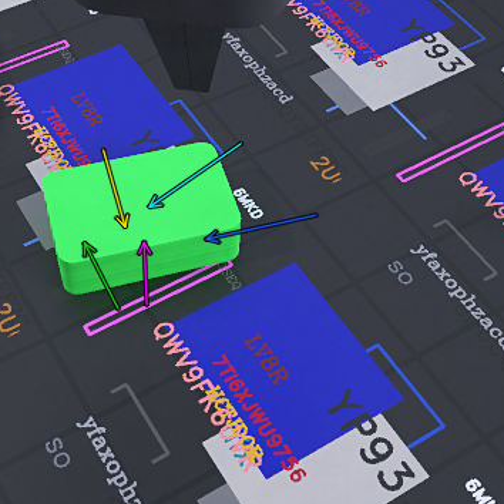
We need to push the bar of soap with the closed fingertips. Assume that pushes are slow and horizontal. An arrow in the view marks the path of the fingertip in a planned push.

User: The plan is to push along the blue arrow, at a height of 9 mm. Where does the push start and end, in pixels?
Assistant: From (316, 215) to (206, 239)

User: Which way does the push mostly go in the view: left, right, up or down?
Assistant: left

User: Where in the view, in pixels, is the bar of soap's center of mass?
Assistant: (141, 216)

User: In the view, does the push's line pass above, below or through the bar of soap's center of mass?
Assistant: Below it

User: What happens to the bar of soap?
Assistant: It slides, and turns clockwise by about 15° (seen from above).
